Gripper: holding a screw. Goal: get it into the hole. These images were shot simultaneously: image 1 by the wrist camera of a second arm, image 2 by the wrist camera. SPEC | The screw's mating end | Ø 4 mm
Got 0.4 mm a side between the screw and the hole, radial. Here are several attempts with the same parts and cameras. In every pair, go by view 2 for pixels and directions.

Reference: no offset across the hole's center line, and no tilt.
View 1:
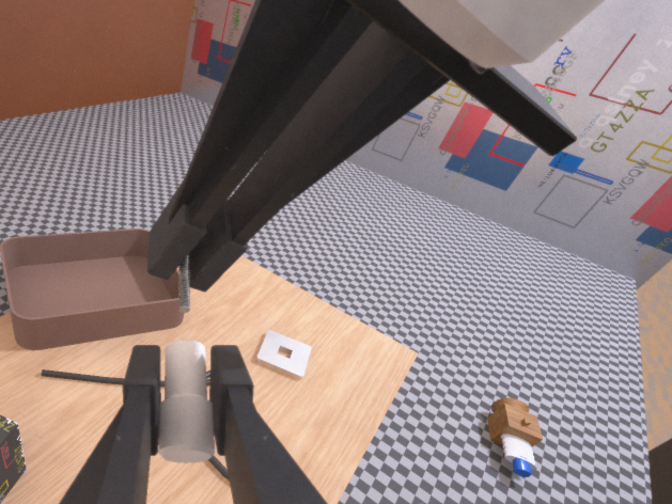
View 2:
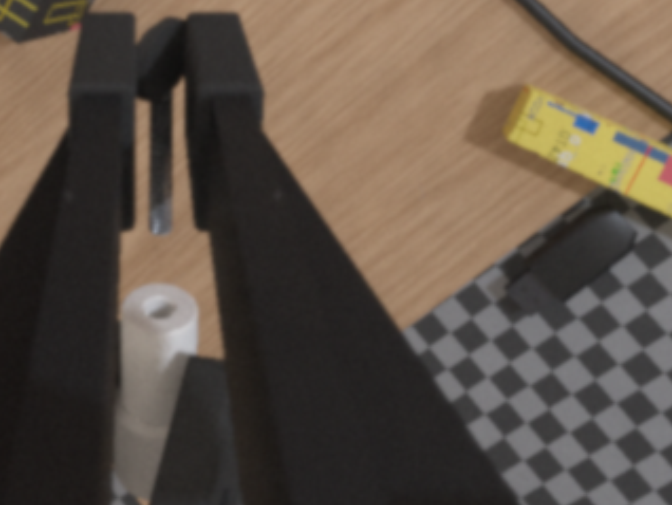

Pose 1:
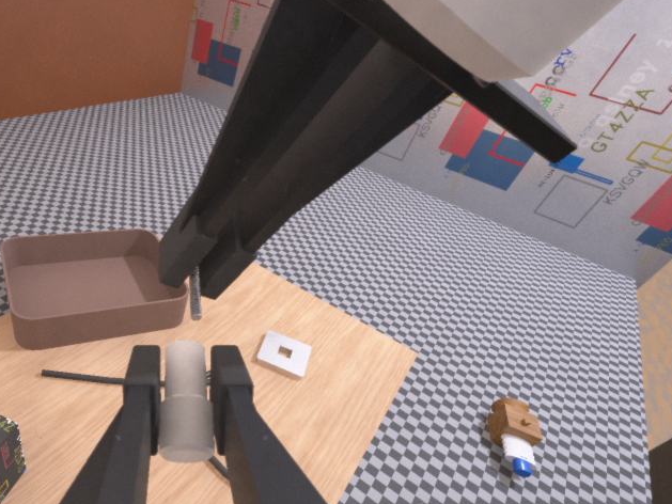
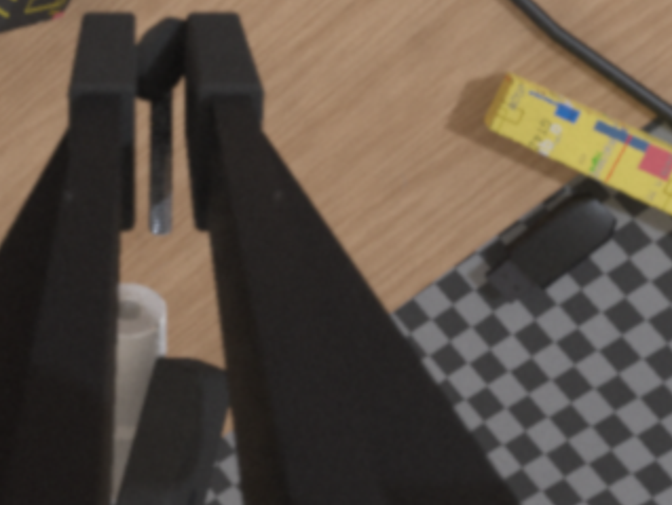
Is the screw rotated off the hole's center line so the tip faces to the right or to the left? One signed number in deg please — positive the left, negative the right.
0
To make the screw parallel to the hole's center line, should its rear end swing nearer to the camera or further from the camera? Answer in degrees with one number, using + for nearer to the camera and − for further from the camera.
1
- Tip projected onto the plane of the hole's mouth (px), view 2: (159, 302)
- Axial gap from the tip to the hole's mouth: 14.4 mm
